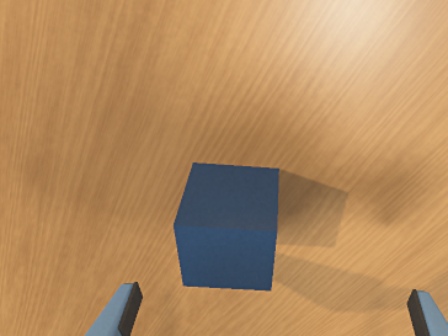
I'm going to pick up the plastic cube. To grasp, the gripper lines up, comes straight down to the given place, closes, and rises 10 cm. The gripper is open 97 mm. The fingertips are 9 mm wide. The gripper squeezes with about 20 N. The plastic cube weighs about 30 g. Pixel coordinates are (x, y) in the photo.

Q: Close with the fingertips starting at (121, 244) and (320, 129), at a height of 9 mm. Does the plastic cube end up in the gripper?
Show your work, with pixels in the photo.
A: Way in: clear.
The fingers overlap it by 23 mm from their tips.
They meet a corner or a slope.
That's too steep for friction to hold.
Answer: No.
